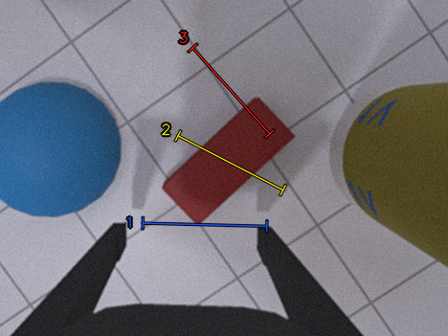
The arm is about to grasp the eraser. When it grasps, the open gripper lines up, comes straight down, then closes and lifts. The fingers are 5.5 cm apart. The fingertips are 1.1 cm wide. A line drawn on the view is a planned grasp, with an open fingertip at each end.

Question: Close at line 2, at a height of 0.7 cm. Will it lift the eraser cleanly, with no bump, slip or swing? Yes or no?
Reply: Yes
